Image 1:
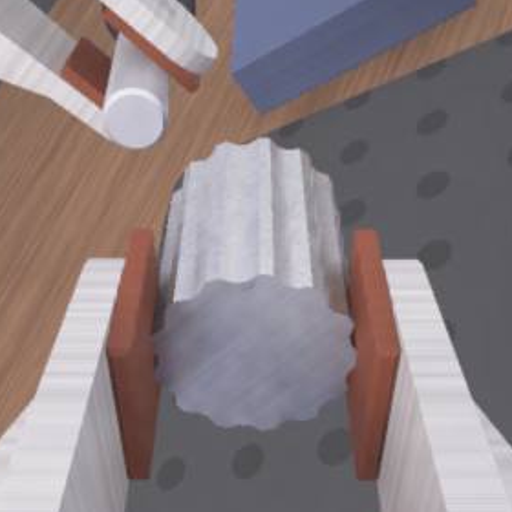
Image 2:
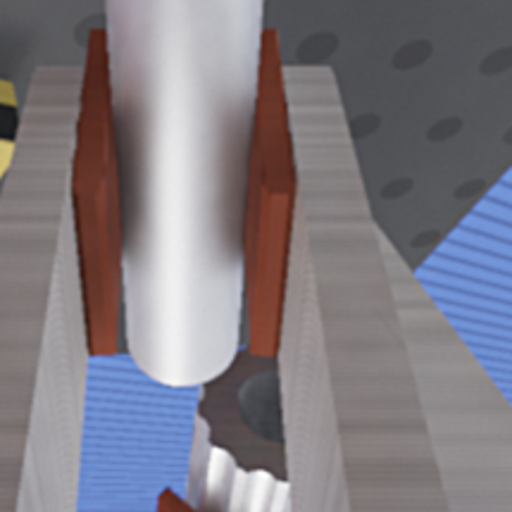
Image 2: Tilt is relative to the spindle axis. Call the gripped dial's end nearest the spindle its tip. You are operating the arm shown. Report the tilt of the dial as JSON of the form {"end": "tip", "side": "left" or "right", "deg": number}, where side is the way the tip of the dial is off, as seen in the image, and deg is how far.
{"end": "tip", "side": "right", "deg": 3}
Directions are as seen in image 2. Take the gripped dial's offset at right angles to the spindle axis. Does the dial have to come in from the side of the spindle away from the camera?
Yes
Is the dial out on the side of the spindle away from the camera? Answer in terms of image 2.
Yes
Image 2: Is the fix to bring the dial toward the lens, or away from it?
Toward the lens, 10.8 mm.
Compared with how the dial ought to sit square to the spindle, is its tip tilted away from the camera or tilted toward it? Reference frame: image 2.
Away from the camera
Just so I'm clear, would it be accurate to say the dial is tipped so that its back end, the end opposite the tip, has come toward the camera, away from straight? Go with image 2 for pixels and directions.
Yes
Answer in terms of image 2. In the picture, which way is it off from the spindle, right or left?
right
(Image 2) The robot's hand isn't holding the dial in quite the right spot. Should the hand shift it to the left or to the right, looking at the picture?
It should shift it to the left.
